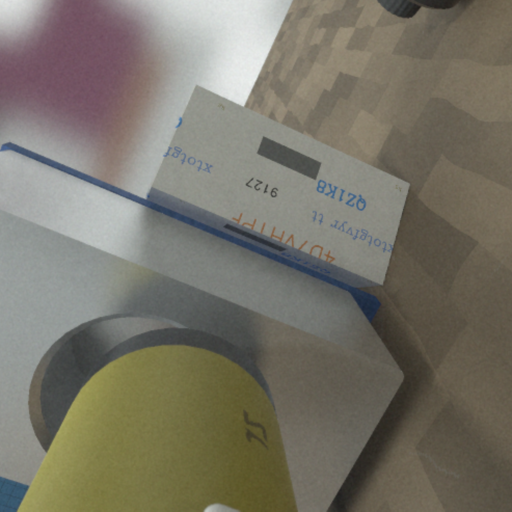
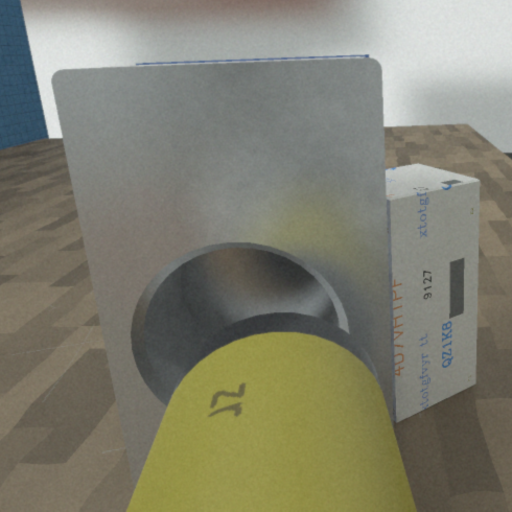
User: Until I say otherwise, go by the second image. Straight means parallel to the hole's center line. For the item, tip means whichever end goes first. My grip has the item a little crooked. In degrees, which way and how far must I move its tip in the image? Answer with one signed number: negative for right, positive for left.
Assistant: -4°
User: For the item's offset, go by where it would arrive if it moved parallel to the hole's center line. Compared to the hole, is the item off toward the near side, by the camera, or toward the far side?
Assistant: Toward the far side, 4.9 mm.
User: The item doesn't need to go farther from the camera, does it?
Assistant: No, it doesn't.
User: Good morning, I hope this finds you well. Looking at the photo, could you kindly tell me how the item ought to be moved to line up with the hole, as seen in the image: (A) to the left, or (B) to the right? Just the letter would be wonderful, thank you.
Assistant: A
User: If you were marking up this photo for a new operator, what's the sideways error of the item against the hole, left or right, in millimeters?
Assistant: Right, 10.5 mm
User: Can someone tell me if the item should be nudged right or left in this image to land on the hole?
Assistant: It should be nudged left.
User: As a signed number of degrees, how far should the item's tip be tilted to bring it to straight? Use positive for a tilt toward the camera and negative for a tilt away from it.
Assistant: +4°
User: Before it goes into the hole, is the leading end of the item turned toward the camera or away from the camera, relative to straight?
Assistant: away
